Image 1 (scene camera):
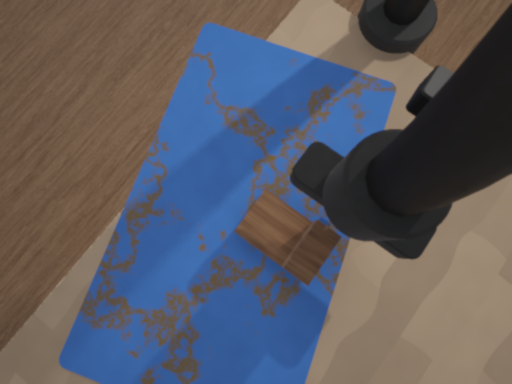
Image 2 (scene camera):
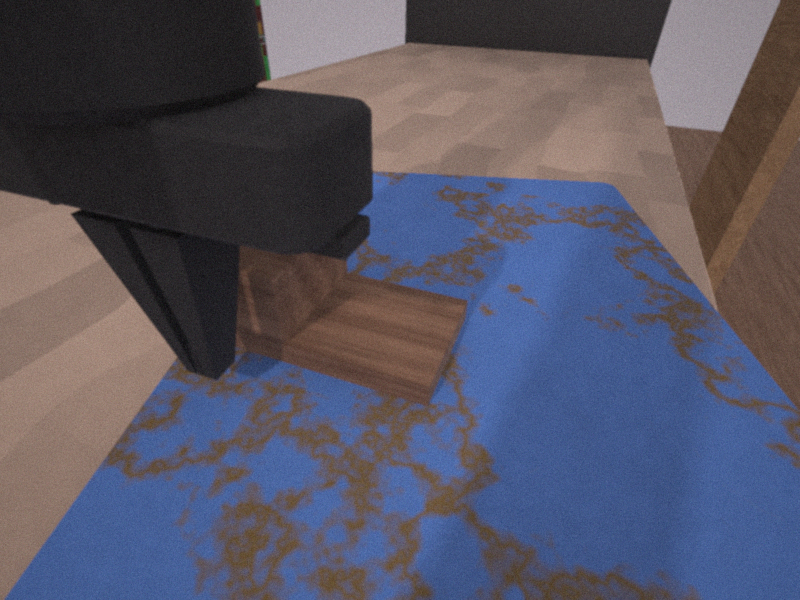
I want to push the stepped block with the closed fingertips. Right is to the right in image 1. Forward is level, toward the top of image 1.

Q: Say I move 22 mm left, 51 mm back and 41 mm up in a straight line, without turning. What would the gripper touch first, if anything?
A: The stepped block
